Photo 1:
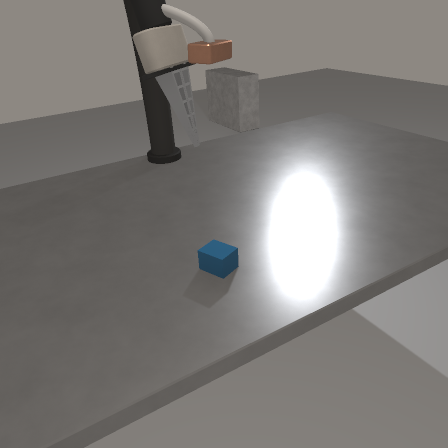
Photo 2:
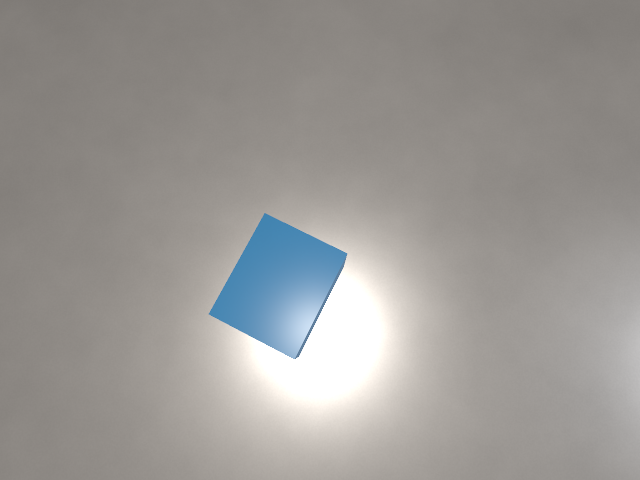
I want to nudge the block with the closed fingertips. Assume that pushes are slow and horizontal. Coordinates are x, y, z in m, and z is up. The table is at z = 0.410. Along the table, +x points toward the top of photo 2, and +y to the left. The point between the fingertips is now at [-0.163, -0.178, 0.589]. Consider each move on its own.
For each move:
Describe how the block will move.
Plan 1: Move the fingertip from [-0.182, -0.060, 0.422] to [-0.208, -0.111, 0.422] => It slides, and turns counterclockwise by about 15° (seen from above).
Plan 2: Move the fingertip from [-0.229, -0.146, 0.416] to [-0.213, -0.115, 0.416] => It slides, and turns clockwise by about 30° (seen from above).
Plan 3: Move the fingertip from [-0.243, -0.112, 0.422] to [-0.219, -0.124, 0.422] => It slides, and turns counterclockwise by about 15° (seen from above).
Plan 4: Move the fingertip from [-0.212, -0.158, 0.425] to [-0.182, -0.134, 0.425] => It slides, and turns counterclockwise by about 40° (seen from above).
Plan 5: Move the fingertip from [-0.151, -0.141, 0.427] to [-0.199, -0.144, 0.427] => It slides, and turns clockwise by about 30° (seen from above).
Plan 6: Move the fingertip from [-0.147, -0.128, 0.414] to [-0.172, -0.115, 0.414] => It slides, and turns counterclockwise by about 10° (seen from above).
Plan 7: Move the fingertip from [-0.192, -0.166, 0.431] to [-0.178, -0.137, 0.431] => It slides, and turns counterclockwise by about 25° (seen from above).
